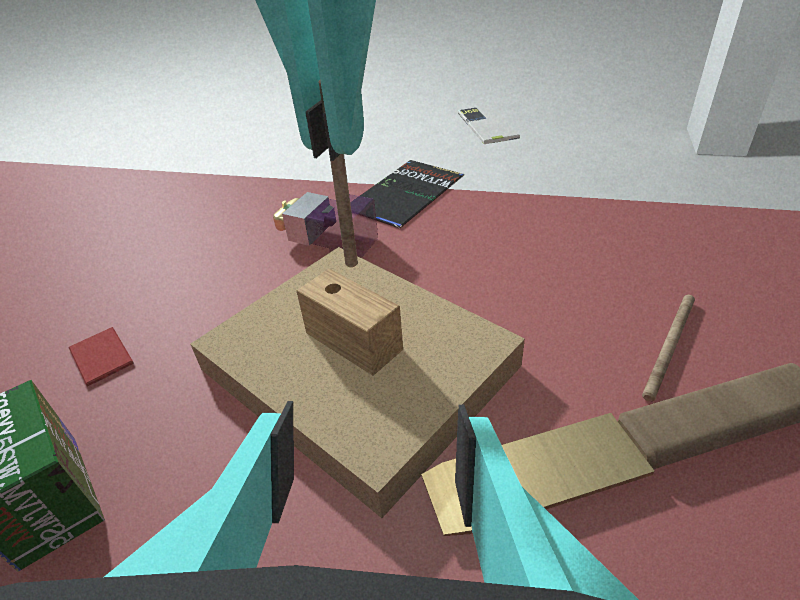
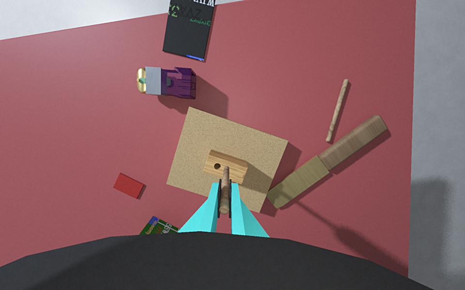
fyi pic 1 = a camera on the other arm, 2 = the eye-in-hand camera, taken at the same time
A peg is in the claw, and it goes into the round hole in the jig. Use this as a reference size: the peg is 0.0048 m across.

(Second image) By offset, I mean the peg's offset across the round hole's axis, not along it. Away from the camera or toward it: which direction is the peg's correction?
Away from the camera.

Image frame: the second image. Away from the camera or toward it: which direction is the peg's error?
Toward the camera.

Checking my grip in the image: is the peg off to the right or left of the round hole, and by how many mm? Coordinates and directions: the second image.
Right, 8 mm
